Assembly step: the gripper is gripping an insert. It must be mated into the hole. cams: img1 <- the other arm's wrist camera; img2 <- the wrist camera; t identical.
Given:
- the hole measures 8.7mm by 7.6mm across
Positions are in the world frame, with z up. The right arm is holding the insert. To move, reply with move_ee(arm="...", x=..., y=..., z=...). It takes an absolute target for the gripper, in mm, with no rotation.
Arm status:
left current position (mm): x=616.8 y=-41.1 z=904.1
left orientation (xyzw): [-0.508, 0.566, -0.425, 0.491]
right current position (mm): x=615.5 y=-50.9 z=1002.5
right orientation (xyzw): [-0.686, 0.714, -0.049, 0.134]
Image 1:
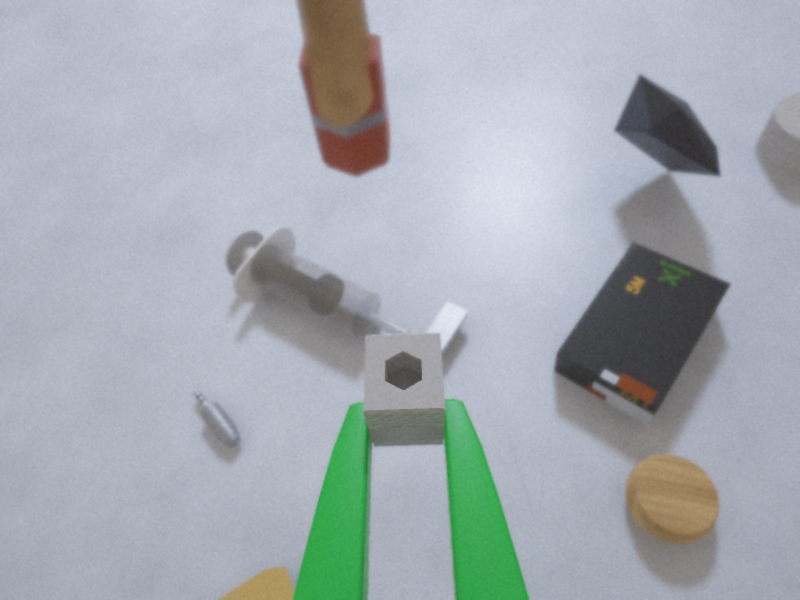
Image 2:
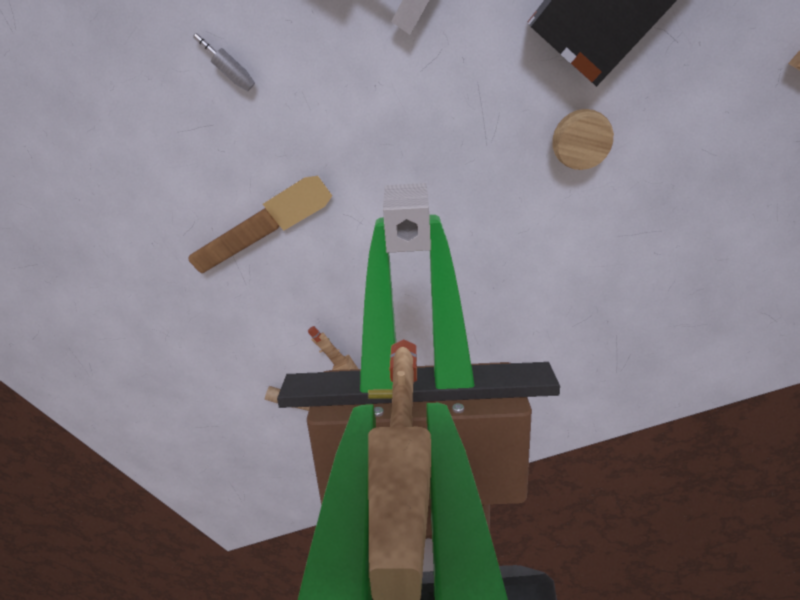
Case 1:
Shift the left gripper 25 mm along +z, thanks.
move_ee(arm="left", x=616.8, y=-41.1, z=929.1)
